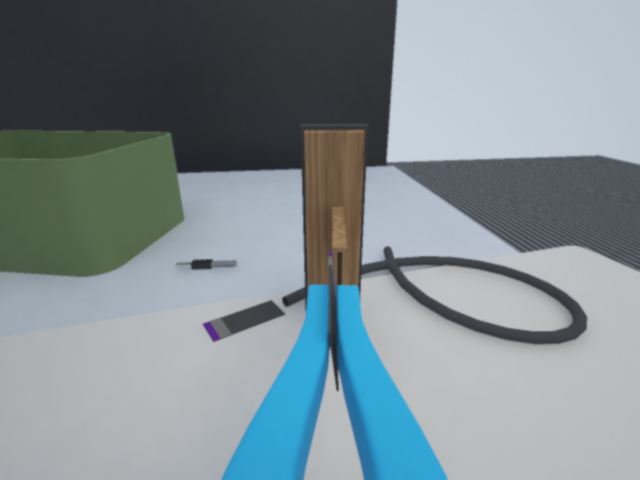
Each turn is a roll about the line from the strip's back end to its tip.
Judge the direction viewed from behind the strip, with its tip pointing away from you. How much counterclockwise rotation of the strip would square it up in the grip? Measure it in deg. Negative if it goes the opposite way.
-7
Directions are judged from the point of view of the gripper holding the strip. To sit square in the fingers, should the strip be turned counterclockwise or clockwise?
clockwise
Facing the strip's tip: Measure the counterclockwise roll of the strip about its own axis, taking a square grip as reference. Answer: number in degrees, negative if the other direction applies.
-7
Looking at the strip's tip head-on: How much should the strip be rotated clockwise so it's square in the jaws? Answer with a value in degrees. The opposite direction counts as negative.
-7
